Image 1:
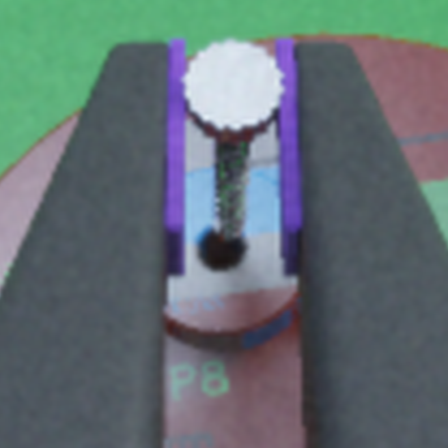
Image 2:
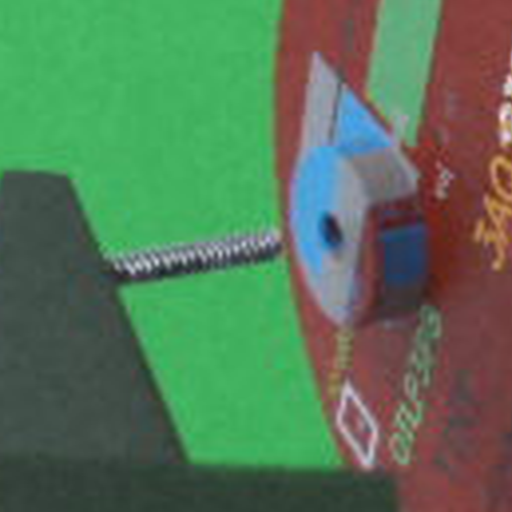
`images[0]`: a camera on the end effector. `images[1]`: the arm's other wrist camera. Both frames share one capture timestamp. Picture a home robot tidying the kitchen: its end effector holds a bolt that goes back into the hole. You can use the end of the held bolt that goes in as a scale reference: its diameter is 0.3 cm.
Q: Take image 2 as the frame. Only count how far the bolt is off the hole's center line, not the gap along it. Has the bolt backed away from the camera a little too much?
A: No
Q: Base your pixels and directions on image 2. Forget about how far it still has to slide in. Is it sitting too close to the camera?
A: Yes
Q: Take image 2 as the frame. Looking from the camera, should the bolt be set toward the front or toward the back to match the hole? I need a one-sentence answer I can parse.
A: It should be set toward the back.
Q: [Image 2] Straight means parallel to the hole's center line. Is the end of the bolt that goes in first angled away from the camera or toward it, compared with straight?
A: away
